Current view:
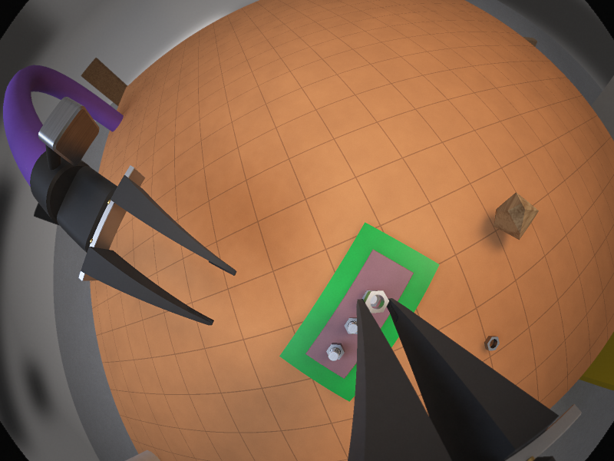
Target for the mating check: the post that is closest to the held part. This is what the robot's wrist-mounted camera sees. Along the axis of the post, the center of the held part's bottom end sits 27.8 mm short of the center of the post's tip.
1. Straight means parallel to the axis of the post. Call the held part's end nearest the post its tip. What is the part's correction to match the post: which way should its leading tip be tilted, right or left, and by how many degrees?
Right, 14 degrees
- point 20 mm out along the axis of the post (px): (373, 300)
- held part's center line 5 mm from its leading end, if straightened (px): (374, 301)
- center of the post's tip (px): (372, 299)

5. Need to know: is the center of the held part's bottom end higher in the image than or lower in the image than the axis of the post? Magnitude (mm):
higher, 0.1 mm
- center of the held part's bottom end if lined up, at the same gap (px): (373, 301)
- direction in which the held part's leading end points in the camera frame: [0.00, 0.23, 0.97]

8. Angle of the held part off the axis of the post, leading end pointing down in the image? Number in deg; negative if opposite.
-2
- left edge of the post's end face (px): (366, 299)
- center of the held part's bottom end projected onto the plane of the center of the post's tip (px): (372, 298)
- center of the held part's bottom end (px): (374, 301)
